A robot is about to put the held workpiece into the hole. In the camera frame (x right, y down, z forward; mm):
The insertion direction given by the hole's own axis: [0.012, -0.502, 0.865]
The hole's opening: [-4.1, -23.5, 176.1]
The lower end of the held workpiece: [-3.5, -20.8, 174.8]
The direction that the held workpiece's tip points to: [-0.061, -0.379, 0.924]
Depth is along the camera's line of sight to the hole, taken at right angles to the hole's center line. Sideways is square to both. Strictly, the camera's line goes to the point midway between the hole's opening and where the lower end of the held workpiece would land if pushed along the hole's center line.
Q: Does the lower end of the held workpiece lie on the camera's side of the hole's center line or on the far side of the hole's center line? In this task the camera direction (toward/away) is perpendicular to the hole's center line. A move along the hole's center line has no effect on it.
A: far side
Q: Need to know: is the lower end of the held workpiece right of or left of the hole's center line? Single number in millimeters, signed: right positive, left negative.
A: 1
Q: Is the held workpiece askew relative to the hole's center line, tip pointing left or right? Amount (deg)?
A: left, 4°
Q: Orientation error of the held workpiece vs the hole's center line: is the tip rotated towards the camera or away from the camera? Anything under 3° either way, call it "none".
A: away
